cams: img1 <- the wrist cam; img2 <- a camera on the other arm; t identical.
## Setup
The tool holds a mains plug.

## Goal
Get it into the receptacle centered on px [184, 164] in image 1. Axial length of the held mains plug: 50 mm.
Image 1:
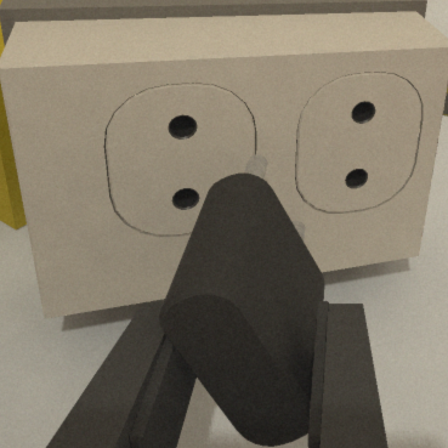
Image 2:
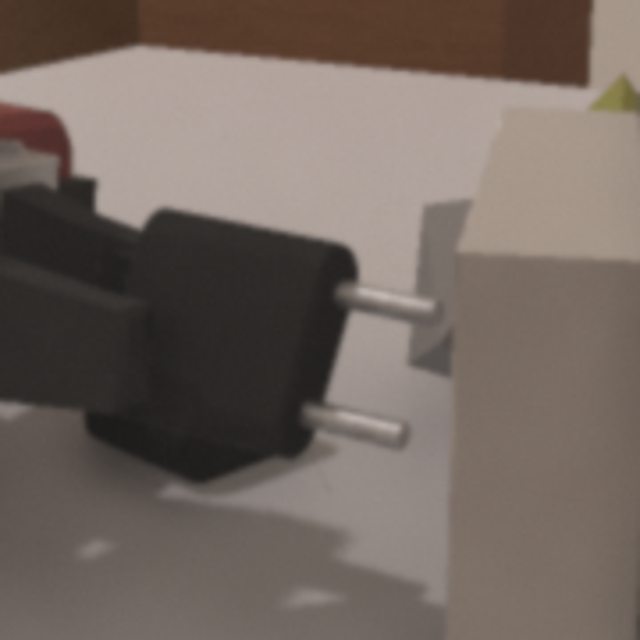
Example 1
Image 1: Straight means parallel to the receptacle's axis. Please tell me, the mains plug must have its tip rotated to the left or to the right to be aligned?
To the left.
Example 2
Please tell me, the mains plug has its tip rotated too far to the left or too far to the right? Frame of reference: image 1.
Too far to the right.
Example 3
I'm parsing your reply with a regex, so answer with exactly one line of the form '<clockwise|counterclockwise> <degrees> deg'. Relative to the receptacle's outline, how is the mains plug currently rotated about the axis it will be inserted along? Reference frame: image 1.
counterclockwise 29 deg
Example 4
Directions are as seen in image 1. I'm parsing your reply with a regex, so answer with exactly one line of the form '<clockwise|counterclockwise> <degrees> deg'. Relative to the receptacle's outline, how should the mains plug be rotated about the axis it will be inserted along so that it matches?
clockwise 29 deg
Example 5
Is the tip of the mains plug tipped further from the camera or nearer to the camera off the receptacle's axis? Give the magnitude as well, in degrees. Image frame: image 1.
7° further
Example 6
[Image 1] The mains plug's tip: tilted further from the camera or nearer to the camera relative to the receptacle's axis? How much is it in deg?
7° further
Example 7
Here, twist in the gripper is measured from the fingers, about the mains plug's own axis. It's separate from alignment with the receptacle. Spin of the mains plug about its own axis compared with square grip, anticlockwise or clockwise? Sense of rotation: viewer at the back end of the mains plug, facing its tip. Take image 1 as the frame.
Anticlockwise
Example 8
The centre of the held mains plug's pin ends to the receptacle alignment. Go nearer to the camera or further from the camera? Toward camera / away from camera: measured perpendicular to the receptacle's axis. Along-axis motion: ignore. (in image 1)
Nearer
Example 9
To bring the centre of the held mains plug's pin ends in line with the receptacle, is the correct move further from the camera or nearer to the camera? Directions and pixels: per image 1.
Nearer
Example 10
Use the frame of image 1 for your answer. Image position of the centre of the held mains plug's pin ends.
[277, 195]
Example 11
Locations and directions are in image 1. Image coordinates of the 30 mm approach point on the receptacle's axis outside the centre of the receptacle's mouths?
[197, 253]
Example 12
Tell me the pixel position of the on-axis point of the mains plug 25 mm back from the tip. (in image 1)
[262, 267]
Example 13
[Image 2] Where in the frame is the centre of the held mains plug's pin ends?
[423, 375]
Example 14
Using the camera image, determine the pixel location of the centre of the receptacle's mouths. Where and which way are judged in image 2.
[485, 302]
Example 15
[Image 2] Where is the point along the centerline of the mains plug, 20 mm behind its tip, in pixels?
[304, 348]
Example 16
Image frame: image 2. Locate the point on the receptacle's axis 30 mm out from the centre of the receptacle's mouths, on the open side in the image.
[300, 293]
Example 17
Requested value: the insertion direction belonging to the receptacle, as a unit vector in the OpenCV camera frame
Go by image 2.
[1.00, 0.05, -0.03]
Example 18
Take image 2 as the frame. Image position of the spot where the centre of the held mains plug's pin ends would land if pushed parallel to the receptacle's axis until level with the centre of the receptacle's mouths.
[475, 378]
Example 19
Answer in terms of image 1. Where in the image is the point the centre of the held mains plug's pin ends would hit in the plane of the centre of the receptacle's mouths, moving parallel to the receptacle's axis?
[270, 176]
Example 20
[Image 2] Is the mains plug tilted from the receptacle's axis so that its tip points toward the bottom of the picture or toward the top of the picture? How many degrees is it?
9° down
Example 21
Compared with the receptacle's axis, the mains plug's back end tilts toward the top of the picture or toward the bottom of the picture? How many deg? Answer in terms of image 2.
9° up
